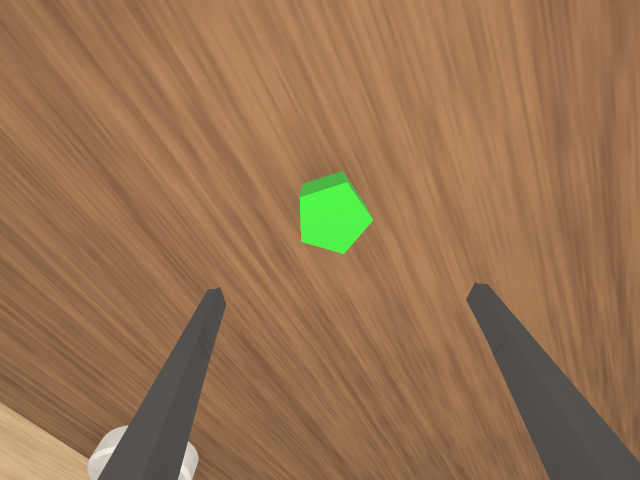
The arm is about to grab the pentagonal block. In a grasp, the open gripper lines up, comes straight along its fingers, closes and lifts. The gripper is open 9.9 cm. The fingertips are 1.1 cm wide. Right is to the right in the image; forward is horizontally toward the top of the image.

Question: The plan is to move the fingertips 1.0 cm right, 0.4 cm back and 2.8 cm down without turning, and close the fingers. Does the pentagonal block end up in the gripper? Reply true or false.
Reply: false

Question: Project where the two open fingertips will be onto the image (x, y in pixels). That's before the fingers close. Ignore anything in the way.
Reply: [262, 268] and [460, 264]

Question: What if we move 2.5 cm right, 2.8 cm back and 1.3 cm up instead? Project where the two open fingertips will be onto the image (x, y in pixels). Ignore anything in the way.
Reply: [286, 372] and [534, 367]
